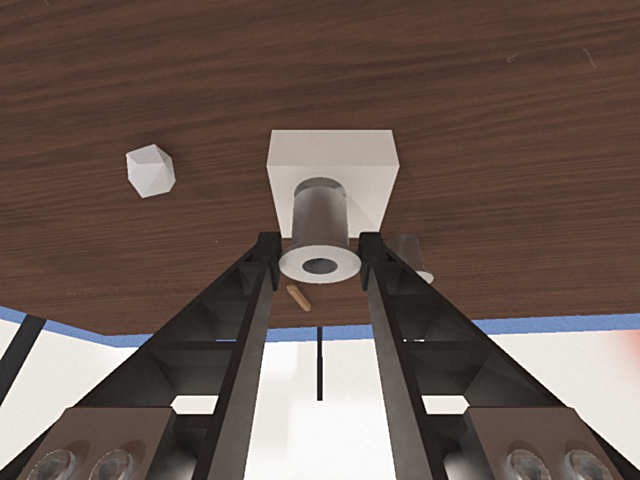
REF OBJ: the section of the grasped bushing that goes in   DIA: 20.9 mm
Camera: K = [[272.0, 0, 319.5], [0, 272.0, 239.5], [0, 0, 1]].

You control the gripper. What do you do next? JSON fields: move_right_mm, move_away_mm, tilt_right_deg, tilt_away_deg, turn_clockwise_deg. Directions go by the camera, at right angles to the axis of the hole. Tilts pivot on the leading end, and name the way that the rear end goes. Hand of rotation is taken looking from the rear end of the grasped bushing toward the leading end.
{"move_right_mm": 0.0, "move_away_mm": 0.1, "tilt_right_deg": 0, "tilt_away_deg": 0, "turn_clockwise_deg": 0}
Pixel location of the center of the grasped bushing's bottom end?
(319, 204)
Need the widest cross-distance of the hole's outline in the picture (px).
52 px
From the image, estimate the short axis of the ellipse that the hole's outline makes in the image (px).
35 px
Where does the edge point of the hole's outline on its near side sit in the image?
(319, 177)
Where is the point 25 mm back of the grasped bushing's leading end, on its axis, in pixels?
(319, 260)
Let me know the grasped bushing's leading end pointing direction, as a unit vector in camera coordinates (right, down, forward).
[0.00, -0.84, 0.54]
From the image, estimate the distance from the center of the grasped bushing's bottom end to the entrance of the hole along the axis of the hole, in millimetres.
4.6 mm
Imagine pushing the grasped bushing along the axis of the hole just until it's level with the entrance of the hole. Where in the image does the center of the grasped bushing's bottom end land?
(319, 195)
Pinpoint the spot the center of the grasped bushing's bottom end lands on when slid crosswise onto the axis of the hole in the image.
(319, 204)
